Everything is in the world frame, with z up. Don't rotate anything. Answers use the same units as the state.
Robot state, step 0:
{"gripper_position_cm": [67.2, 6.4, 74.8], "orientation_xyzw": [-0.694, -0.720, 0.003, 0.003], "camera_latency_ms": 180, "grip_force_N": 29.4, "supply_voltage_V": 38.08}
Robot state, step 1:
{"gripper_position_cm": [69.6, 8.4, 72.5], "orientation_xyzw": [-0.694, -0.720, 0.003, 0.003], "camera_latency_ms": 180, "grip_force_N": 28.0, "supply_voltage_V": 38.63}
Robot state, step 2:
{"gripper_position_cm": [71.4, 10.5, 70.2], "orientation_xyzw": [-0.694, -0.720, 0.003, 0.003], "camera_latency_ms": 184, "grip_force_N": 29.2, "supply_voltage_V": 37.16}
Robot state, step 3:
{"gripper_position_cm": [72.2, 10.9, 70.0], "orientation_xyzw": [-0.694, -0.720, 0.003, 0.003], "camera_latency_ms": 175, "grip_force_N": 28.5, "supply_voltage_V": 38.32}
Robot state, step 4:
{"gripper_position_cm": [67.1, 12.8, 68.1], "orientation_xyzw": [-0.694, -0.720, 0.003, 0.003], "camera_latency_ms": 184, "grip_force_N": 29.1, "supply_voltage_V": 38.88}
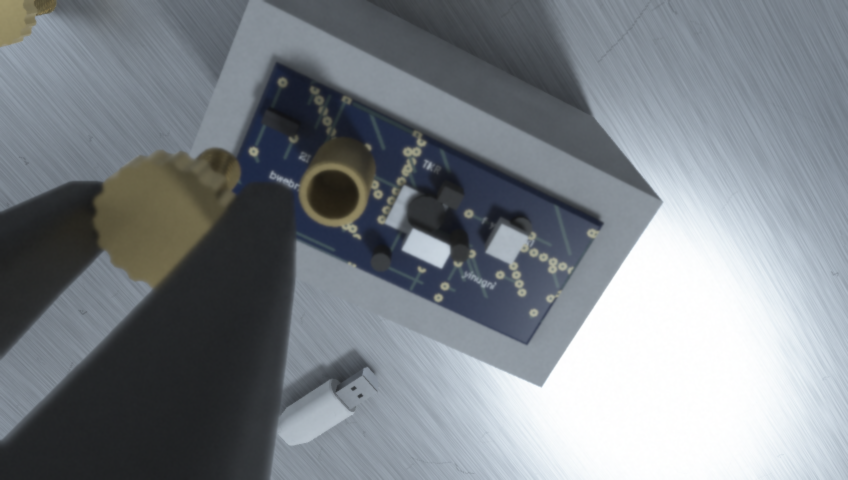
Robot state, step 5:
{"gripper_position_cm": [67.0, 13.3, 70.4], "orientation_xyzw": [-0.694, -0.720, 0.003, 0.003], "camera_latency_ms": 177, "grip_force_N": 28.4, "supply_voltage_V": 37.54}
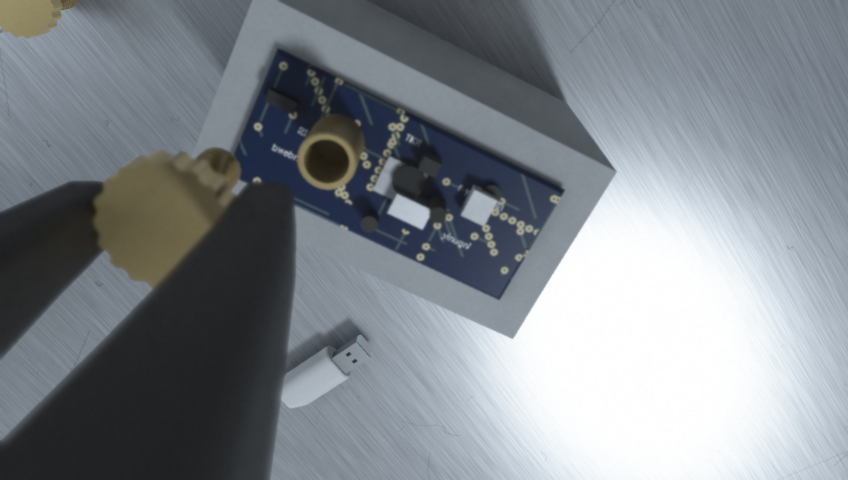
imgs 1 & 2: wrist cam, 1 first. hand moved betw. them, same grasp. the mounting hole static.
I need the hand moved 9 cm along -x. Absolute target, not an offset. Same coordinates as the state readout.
[58.0, 13.3, 70.4]

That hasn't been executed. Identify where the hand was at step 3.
[72.2, 10.9, 70.0]

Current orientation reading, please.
[-0.694, -0.720, 0.003, 0.003]

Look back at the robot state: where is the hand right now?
[67.0, 13.3, 70.4]
